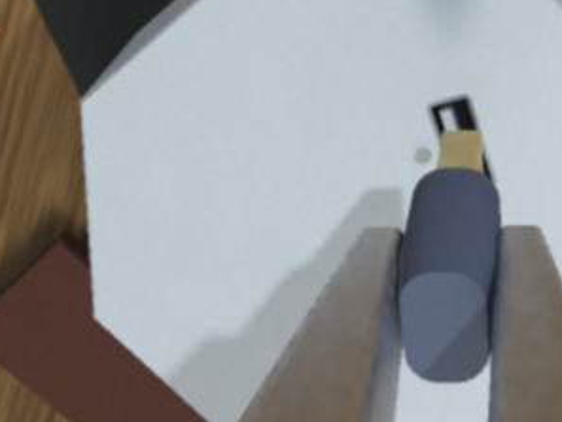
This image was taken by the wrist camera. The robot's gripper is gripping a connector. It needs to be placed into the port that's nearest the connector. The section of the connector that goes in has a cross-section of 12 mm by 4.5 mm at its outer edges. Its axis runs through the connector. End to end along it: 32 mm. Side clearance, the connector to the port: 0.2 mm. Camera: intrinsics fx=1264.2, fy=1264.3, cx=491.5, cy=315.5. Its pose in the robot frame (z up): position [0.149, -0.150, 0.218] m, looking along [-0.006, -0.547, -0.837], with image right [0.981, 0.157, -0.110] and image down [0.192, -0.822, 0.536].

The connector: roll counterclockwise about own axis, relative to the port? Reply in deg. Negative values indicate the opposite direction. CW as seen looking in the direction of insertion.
-14.5
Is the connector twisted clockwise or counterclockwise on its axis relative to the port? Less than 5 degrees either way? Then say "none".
clockwise
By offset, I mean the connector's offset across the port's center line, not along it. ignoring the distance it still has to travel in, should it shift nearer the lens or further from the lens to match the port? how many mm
further from the lens, 2.4 mm
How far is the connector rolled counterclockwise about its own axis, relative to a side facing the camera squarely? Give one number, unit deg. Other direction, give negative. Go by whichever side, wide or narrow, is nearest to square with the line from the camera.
9.1
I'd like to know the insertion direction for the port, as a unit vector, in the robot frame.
[-0.06, -0.03, -1.00]
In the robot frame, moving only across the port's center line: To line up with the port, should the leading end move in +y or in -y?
-y
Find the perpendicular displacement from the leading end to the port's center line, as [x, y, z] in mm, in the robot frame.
[-0.7, -2.4, 0.1]
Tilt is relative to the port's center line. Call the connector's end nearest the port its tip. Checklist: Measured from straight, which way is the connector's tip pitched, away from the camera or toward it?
The tip is pitched 1.6° toward the camera.
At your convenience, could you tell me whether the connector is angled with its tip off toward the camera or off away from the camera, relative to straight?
Toward
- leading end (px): (464, 176)
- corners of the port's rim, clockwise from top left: (429, 106), (466, 97), (493, 183), (458, 192)
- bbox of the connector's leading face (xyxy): [442, 129, 485, 221]
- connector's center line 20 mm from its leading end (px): (453, 263)
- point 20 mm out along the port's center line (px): (451, 216)
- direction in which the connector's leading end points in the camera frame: [0.04, -0.55, 0.84]
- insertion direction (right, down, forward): [0.04, -0.52, 0.85]
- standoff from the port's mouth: 14.0 mm
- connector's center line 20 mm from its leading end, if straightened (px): (452, 259)
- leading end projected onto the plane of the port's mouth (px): (470, 129)
